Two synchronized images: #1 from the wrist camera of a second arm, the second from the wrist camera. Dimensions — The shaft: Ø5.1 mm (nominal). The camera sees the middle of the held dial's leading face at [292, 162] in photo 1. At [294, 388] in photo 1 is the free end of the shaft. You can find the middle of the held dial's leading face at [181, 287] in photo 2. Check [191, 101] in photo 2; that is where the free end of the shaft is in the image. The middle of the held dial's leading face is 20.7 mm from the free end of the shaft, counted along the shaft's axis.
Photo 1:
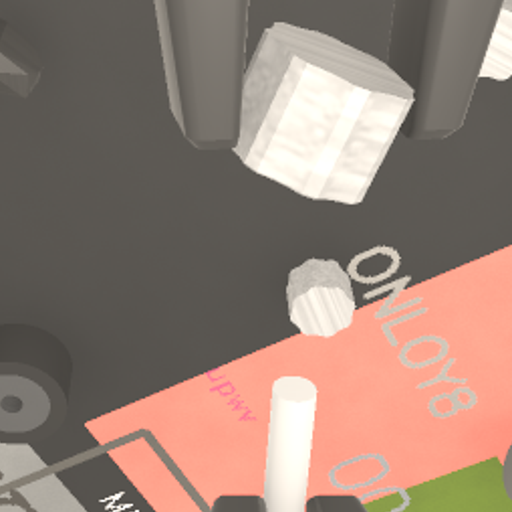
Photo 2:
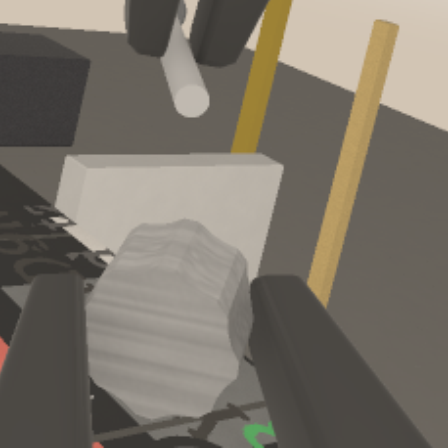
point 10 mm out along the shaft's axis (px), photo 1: [301, 315]
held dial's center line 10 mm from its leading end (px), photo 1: [326, 90]
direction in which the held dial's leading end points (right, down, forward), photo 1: [-0.37, 0.85, 0.38]
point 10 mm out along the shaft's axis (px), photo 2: [201, 129]
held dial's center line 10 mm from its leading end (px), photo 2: [163, 327]
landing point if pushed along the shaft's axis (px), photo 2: [164, 210]
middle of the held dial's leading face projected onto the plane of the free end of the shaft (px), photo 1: [279, 307]
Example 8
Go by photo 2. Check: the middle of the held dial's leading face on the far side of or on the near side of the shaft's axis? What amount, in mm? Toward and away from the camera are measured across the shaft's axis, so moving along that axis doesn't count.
16.0 mm to the far side
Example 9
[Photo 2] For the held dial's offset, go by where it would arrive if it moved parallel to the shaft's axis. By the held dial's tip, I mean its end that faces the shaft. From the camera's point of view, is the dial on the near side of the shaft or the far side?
The far side.
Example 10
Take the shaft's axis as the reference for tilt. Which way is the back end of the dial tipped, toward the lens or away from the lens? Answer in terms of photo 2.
Toward the lens
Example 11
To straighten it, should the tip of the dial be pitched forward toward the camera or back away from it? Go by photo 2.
The tip should be pitched forward toward the camera.
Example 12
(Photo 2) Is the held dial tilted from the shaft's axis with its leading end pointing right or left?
right
